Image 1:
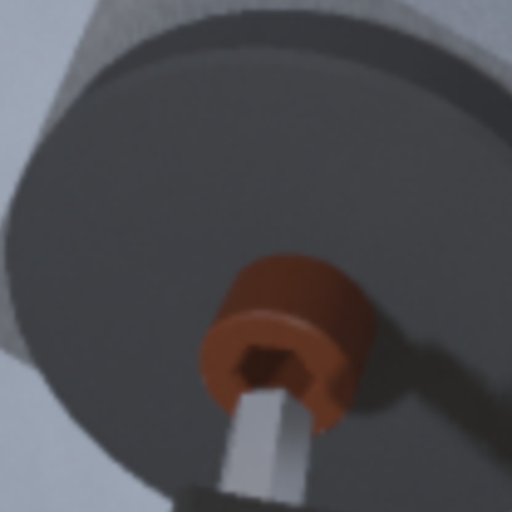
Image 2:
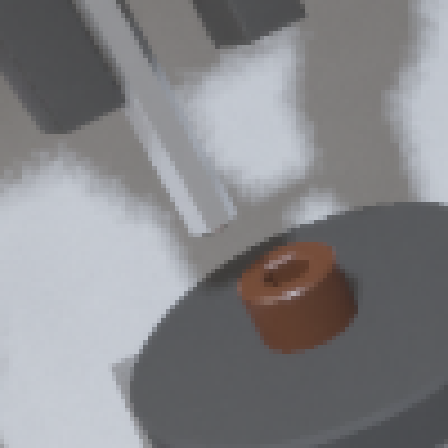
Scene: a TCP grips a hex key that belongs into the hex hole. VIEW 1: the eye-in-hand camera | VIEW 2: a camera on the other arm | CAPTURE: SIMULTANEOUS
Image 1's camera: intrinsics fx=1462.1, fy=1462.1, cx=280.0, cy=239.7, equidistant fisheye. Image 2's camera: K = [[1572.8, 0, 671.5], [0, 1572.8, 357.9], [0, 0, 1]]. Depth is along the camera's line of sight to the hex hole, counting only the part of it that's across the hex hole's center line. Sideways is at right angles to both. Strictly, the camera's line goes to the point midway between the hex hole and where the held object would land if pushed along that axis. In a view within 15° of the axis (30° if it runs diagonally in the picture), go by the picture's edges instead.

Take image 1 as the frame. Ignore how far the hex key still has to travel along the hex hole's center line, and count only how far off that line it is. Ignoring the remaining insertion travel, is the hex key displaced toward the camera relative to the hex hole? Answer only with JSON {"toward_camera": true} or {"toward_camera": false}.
{"toward_camera": true}
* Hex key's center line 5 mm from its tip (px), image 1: (265, 463)
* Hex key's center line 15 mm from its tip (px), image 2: (158, 118)
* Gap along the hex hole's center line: 9.6 mm
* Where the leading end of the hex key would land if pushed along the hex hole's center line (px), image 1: (304, 337)
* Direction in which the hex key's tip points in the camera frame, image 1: [0.10, -0.60, 0.79]

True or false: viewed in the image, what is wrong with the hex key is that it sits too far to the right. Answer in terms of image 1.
True

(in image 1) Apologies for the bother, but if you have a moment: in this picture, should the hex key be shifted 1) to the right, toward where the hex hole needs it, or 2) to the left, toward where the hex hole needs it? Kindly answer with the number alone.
2
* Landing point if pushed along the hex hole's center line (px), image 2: (245, 287)
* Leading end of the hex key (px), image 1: (272, 414)
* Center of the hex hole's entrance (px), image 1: (274, 379)

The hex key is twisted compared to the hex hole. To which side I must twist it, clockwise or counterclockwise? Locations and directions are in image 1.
Clockwise

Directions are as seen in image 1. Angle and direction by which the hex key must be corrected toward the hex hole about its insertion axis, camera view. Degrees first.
9° clockwise
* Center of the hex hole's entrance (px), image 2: (285, 269)
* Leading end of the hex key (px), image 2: (216, 225)
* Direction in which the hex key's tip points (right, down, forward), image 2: [0.33, 0.82, 0.46]
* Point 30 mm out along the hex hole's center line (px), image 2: (190, 62)

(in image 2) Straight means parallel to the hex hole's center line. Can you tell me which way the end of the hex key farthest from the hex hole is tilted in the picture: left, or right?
Left
